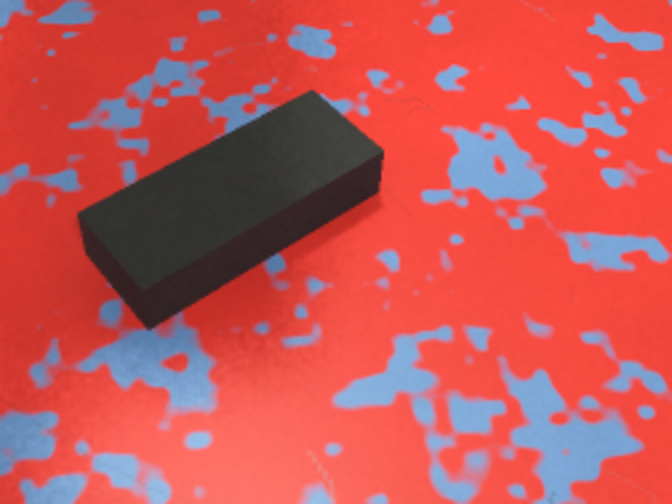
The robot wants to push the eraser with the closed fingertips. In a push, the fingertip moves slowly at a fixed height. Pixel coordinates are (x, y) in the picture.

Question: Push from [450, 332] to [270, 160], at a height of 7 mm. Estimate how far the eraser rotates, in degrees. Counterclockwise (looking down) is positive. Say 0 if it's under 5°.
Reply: 43
